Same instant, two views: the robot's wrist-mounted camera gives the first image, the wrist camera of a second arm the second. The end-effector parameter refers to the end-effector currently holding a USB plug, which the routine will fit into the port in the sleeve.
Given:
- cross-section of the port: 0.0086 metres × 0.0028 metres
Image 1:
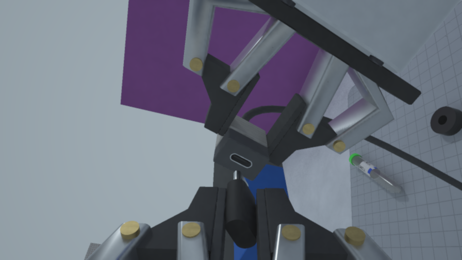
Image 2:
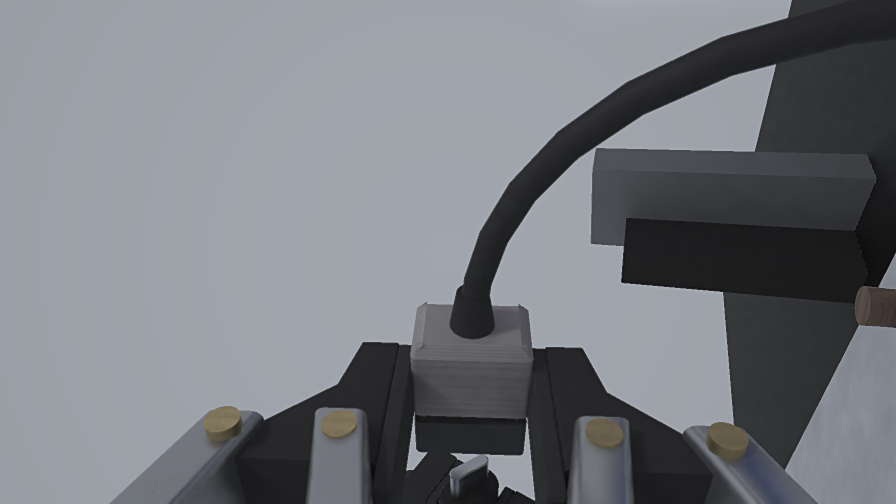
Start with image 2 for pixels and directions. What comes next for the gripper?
Roll the USB plug 34 degrees counterclockwise, as seen from its back end. Then slide it straight in.
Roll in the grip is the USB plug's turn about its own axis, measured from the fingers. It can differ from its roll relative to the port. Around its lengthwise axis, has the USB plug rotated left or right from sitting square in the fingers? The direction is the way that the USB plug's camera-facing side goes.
left
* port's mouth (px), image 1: (241, 160)
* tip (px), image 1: (241, 179)
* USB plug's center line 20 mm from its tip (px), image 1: (241, 222)
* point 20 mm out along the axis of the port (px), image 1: (240, 195)
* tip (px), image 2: (469, 466)
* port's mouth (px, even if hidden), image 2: (470, 425)
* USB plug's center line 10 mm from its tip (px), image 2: (469, 497)
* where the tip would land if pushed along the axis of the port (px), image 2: (470, 426)
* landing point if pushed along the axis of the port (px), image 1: (241, 160)
